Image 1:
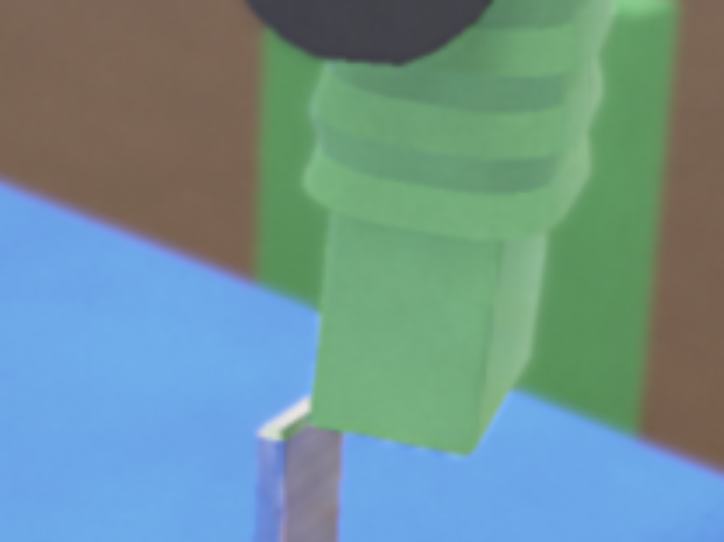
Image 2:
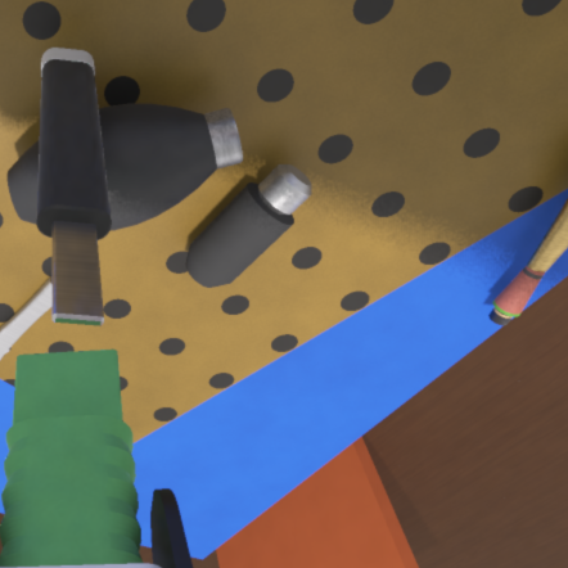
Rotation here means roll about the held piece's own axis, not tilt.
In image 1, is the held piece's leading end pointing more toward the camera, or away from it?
away

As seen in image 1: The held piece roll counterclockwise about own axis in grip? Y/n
yes
